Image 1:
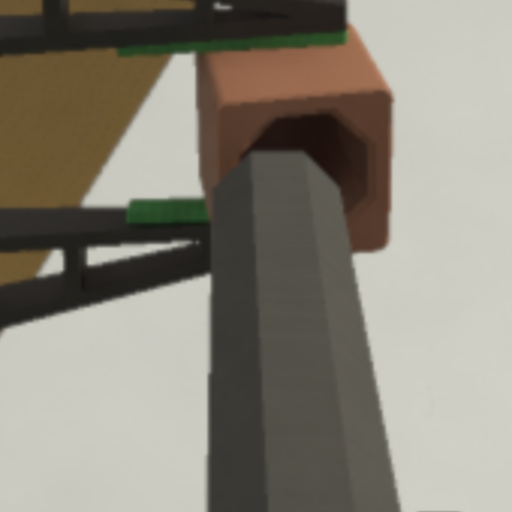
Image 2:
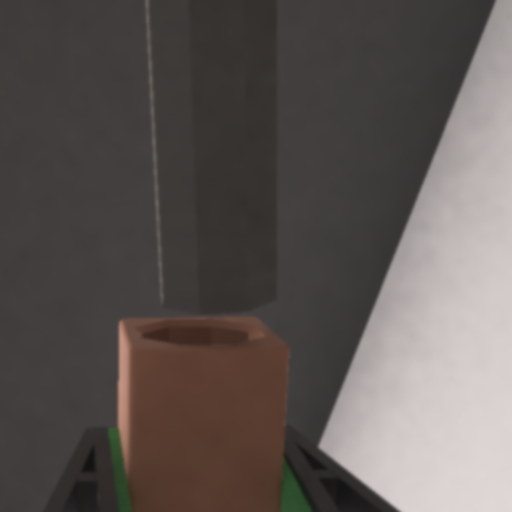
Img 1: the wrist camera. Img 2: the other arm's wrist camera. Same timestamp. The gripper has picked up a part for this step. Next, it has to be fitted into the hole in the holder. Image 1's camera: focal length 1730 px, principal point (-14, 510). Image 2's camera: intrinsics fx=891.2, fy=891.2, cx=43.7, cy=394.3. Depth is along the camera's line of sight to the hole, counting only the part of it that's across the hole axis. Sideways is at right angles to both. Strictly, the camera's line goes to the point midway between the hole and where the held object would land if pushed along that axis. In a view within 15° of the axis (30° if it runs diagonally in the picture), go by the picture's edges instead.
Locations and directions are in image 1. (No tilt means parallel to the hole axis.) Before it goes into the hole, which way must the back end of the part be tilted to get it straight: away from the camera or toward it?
The back end must be tilted 6° away from the camera.
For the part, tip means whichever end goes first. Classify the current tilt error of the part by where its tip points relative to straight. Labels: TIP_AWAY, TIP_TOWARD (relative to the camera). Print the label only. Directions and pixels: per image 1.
TIP_AWAY
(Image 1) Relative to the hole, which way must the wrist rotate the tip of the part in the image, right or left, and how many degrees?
Left, 4 degrees
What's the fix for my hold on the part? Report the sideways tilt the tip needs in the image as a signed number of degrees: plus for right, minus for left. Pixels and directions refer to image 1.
-4°
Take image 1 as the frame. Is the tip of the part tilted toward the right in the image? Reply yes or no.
yes
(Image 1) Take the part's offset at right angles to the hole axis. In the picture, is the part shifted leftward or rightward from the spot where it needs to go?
It's shifted leftward.
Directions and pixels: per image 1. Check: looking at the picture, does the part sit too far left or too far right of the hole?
Too far left
